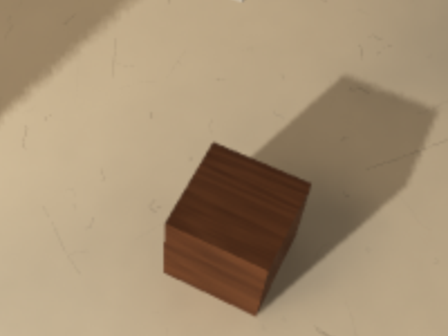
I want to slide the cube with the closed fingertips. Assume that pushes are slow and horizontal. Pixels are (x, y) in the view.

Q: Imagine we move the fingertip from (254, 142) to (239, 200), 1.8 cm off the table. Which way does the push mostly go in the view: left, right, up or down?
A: down

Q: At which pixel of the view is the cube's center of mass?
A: (234, 229)

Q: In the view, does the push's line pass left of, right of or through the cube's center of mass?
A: Through it

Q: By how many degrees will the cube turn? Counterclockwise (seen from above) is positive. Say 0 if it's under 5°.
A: 0
